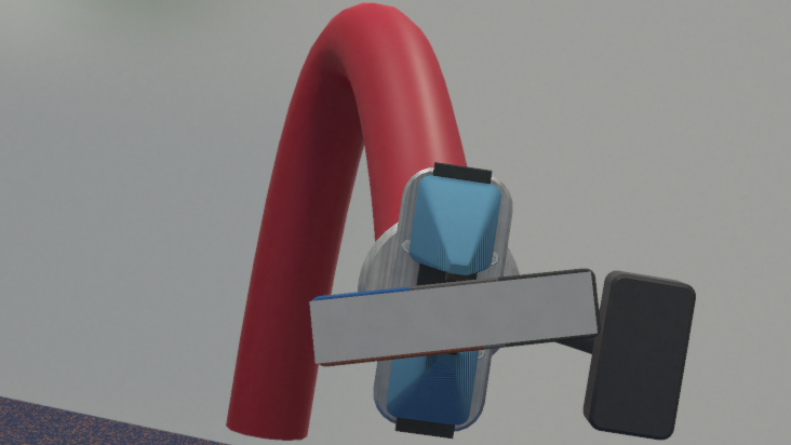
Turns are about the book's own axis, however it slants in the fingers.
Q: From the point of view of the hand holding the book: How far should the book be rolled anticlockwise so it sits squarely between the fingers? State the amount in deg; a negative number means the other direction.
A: 14.2
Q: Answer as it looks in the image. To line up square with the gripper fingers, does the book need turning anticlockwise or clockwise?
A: Clockwise
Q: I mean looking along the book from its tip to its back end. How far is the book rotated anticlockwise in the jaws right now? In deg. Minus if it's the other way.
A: 14.2
